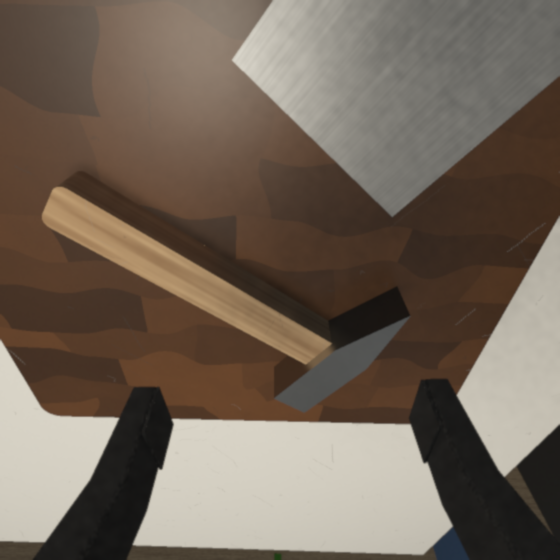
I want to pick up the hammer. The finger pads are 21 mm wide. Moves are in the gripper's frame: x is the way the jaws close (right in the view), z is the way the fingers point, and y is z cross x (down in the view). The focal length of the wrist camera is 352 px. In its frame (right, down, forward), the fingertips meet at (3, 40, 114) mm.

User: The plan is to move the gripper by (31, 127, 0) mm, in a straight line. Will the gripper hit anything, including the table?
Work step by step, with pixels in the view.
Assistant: Path of the gripper's tip: (290, 402) to (352, 541)
Height above the table: 100 mm to 100 mm
Nothing is in the way.
Answer: No
